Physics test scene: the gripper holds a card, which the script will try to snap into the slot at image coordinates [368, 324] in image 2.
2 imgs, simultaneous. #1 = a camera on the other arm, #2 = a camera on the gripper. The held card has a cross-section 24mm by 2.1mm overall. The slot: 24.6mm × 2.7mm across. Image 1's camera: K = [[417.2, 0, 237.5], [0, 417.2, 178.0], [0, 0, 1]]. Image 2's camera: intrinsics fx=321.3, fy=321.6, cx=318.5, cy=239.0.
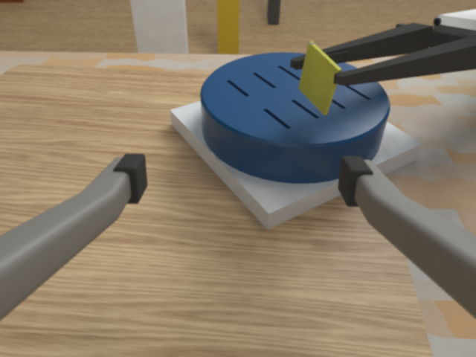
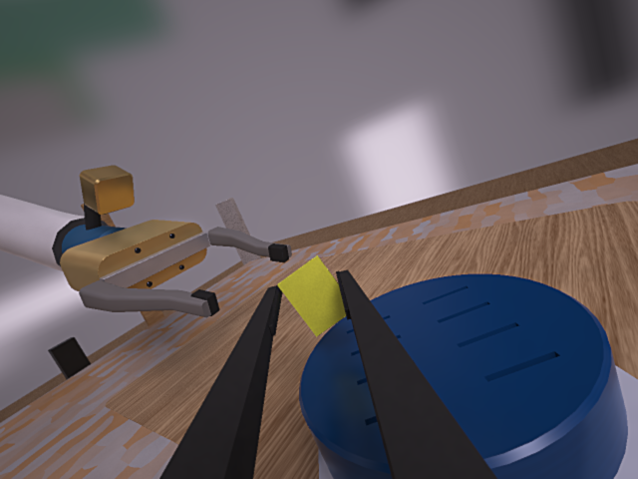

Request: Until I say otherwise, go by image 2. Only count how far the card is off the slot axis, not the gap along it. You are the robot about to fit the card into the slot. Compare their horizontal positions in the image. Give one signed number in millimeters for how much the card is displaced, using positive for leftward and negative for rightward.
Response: +14 mm
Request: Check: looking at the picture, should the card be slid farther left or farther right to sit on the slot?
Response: Farther right
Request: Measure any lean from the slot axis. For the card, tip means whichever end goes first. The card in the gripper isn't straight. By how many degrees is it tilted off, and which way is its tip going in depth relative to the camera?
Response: 8°, tip toward the camera
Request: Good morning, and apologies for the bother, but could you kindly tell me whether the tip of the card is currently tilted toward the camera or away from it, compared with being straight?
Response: Toward
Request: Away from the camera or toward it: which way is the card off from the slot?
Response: toward
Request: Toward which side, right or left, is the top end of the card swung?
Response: left
